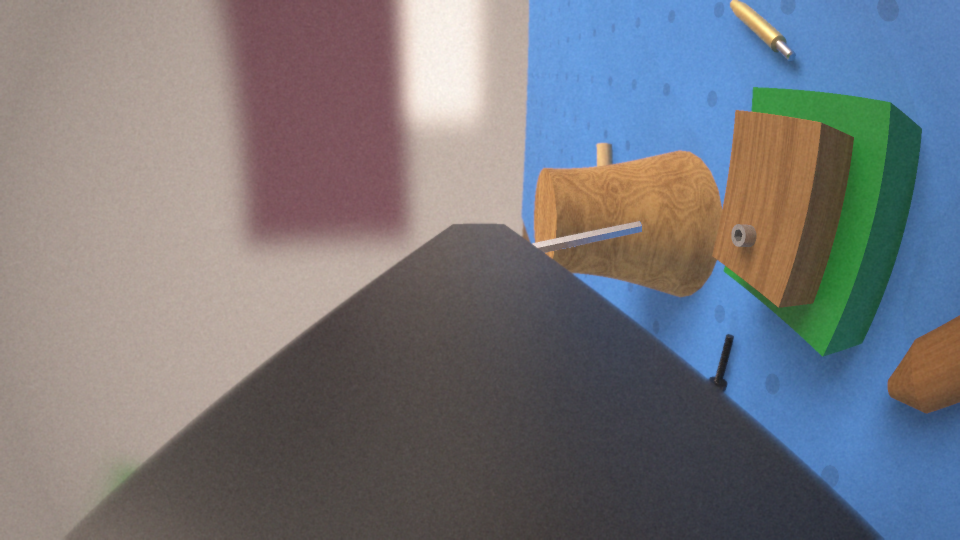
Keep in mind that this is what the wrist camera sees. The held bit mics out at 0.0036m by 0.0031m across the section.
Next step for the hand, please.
Tilt the held bit's back end 11.8° toward the top of the picture and 4.4° to the near side, pivoting on its leading end. Twist it 2.7° counterclockwise, as seen from its back end. Move the held bit 1.5 mm toward the bottom of the picture and 5.7 mm to the near side. Then slide it straight in.
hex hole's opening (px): x=738, y=235
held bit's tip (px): x=640, y=226
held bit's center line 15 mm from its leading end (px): x=592, y=236
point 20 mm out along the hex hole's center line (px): x=690, y=233
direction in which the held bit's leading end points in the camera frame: [0.98, -0.21, -0.07]
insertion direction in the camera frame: [1.00, -0.02, 0.03]
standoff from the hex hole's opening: 34.3 mm
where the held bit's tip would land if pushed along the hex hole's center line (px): x=727, y=230
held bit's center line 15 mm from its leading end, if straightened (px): x=592, y=225
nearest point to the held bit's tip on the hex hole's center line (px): x=649, y=232
